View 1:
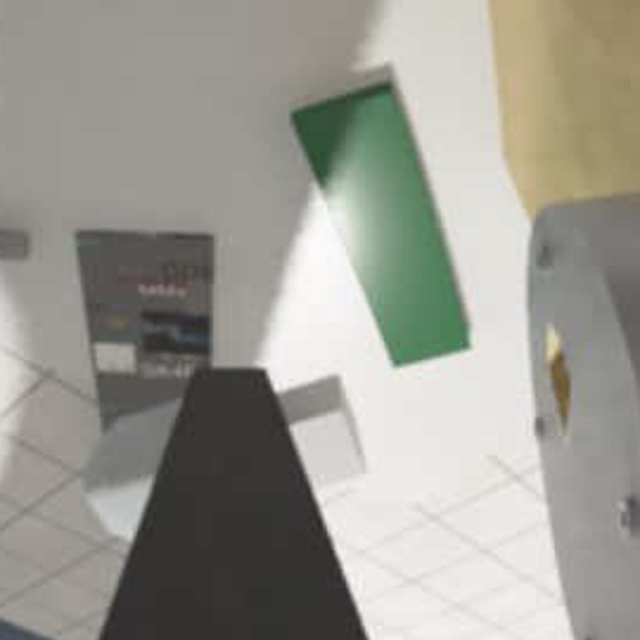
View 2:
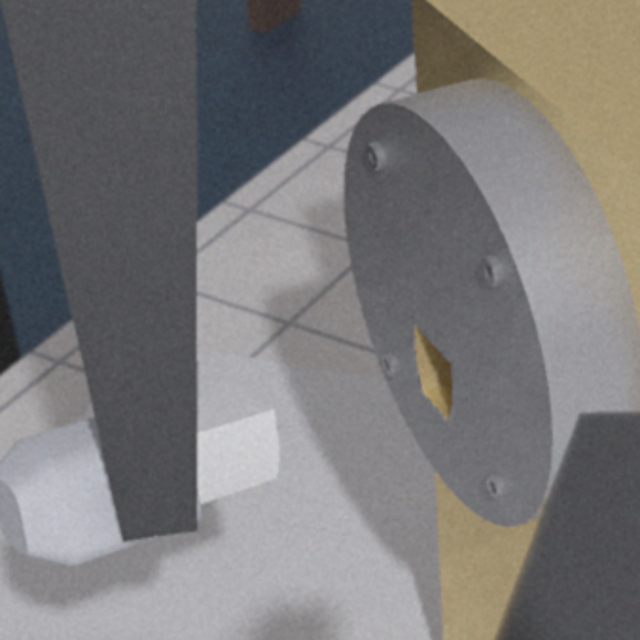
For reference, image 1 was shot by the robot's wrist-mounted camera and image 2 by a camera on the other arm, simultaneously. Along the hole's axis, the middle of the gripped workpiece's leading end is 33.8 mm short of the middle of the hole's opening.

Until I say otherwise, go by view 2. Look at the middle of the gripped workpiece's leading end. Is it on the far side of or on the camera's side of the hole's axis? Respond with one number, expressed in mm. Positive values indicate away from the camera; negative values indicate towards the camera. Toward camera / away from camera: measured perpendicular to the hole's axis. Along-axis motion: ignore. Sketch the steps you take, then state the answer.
View 2: leading end at (260, 433), hole at (434, 375)
View 1: leading end at (351, 417), hole at (559, 377)
Let g be the gap along the axis, d the offset away from view 2's camera, and s the offset downward in view 2
s ≈ -0.1 mm
In view 2 it looks 31.2 mm out along the axis: 0.94 g + 0.35 d = 31.2
In view 1 it looks 1.4 mm across the axis (down is positive): -0.99 d - 0.17 s = 1.4
Solving: g = 33.7 mm, d = -1.4 mm
Answer: -1.4
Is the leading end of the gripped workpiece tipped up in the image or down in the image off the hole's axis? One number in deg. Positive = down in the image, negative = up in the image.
1
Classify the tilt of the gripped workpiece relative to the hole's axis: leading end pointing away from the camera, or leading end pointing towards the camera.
away
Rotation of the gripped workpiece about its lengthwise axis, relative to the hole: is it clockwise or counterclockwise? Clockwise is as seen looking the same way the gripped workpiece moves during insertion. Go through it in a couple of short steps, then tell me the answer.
Across its leading end, its midline runs from (255, 397) to (265, 469)
Matched to the hole, that would run from (260, 401) to (260, 465)
So it's rolled about 14° counterclockwise
Answer: counterclockwise
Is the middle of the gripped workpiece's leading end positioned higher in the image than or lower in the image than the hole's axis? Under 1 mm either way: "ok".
ok
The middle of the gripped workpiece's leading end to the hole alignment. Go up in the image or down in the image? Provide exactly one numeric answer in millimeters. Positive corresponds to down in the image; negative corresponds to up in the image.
0.1
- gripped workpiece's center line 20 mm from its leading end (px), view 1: (234, 453)
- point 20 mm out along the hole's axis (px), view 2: (332, 410)
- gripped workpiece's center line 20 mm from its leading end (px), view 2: (152, 468)
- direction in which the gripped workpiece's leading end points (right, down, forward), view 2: [0.77, -0.29, 0.57]
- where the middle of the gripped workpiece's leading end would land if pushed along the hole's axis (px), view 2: (436, 373)
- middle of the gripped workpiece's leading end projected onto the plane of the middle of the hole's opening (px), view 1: (560, 386)
